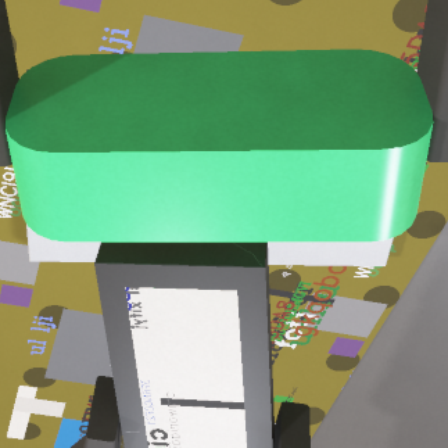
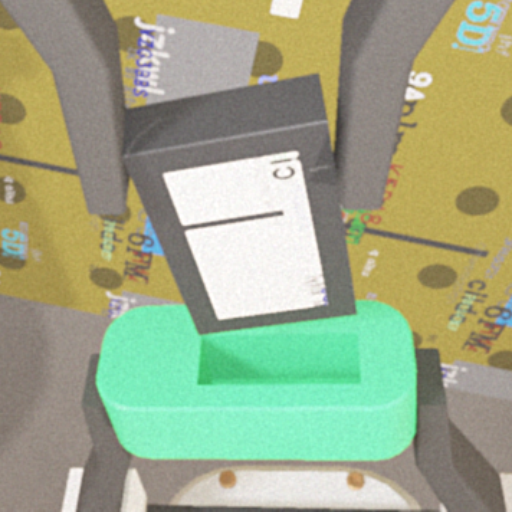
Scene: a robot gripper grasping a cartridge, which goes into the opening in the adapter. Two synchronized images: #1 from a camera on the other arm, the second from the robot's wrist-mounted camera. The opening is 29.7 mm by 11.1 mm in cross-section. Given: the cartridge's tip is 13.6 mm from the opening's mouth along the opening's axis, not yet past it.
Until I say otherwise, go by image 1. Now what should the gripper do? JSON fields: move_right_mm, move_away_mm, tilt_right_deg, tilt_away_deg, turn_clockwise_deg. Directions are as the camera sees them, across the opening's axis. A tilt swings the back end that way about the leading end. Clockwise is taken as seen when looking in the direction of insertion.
{"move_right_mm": 0.6, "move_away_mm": -2.3, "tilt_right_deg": -2, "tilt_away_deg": 7, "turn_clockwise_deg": 5}

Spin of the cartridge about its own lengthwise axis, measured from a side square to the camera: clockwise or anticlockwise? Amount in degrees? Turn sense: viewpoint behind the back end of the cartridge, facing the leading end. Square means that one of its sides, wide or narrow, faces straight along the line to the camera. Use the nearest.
10 degrees anticlockwise

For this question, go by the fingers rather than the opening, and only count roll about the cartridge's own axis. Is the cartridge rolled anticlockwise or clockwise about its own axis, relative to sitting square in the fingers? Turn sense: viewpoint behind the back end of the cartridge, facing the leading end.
anticlockwise
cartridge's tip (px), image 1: (181, 246)
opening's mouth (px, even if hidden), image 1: (182, 195)
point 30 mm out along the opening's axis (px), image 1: (188, 322)
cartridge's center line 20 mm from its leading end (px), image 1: (190, 336)
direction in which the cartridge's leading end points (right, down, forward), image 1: [-0.10, -0.87, -0.48]
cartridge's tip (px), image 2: (274, 303)
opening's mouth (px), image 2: (277, 358)
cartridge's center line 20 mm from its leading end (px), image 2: (255, 238)
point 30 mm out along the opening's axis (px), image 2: (260, 251)
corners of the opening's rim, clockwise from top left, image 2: (201, 335), (357, 332), (361, 383), (196, 385)
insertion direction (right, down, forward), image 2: [0.19, 0.73, 0.66]
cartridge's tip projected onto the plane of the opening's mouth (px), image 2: (281, 348)
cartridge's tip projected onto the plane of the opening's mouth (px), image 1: (178, 185)

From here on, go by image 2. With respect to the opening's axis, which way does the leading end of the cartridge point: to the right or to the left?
right

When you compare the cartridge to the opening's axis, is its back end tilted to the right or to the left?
left
